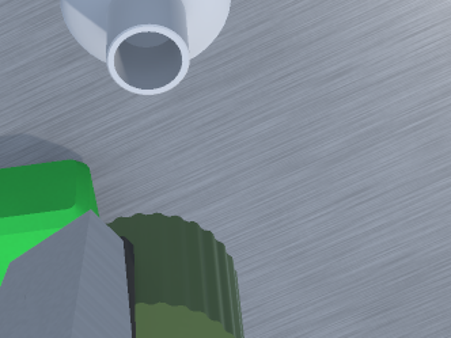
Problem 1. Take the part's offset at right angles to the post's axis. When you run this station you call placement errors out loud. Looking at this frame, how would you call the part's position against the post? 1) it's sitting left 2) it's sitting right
1
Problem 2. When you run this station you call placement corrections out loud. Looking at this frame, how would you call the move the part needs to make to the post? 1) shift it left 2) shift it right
2
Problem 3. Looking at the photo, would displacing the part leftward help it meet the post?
No
